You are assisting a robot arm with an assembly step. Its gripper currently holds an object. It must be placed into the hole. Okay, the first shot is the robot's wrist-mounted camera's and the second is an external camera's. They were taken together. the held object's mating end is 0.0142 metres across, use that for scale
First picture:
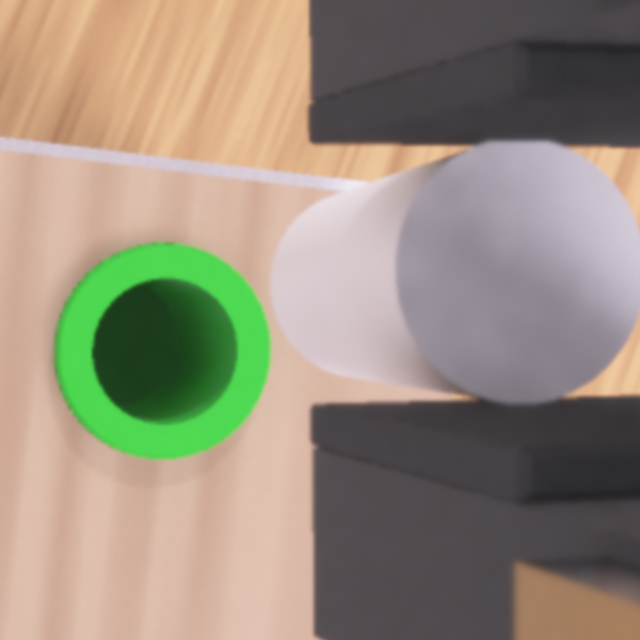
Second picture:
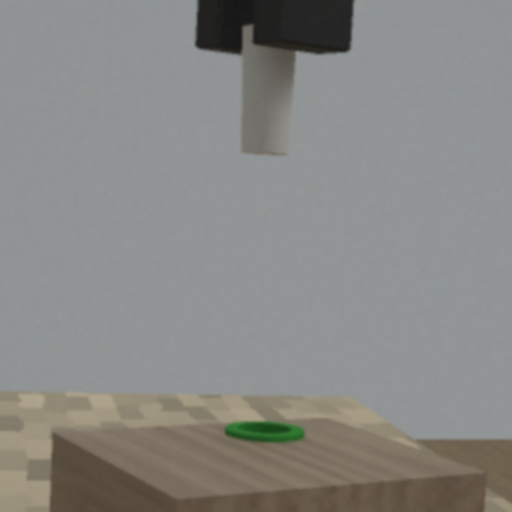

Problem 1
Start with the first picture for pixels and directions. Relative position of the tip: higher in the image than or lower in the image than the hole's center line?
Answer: Higher
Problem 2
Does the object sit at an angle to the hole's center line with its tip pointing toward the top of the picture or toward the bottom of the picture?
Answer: Down
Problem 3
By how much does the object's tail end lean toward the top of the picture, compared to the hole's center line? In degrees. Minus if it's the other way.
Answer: 2
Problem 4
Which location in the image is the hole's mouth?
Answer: [165, 351]
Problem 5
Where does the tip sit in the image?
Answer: [361, 284]
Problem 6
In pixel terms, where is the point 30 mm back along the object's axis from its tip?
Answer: [499, 272]
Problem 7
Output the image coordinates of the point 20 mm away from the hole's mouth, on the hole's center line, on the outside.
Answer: [203, 358]
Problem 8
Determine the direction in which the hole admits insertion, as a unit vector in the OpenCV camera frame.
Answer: [-0.31, 0.01, 0.95]
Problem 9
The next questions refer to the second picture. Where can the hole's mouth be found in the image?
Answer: [264, 428]
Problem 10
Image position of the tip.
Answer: [265, 153]
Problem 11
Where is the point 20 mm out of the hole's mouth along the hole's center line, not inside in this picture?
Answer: [268, 356]
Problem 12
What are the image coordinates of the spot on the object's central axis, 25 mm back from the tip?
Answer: [268, 62]
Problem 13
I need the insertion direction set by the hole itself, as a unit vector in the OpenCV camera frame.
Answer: [-0.06, 0.99, 0.10]
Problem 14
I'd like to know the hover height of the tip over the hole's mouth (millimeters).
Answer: 75.8 mm
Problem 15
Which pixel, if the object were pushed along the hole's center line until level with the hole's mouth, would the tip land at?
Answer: [250, 423]
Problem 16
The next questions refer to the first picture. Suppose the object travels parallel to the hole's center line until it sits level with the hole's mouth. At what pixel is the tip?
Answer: [169, 280]
